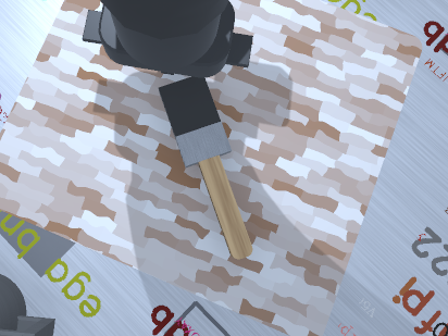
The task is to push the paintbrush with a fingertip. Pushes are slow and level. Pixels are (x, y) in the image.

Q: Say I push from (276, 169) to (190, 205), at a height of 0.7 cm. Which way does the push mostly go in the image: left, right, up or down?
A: left

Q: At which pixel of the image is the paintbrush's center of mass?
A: (206, 153)

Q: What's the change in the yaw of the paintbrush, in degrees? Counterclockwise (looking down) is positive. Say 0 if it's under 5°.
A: -32
